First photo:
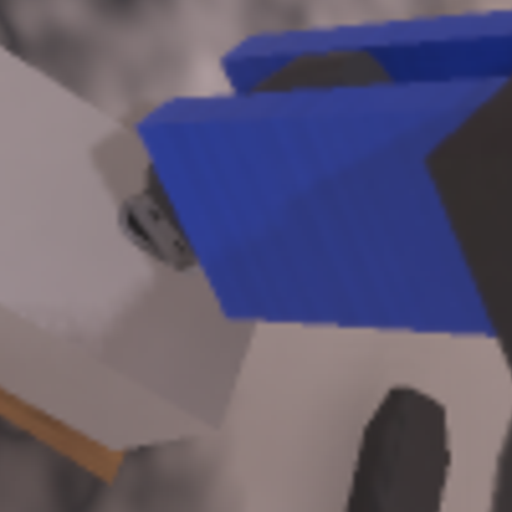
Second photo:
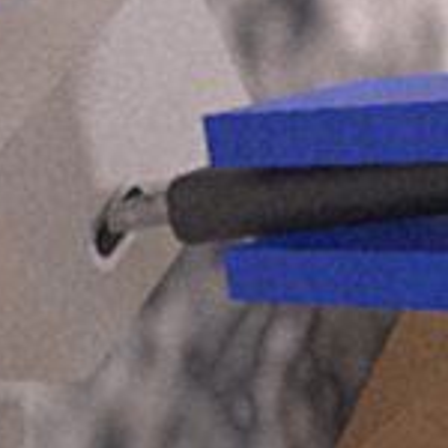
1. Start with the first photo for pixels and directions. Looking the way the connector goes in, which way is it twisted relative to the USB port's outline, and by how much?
Clockwise, 26.8°

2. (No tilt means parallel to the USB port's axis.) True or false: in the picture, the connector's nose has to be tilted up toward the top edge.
True

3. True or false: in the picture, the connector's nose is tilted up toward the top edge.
False

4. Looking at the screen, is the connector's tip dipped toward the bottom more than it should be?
Yes

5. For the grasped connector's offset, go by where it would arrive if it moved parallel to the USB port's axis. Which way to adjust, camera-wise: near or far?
Far.

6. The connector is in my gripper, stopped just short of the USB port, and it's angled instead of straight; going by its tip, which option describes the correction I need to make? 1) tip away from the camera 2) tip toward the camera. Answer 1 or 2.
2

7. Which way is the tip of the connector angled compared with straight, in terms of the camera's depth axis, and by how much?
Away from the camera, 4.5°

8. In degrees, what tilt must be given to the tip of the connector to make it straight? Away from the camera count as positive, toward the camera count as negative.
-4.5°
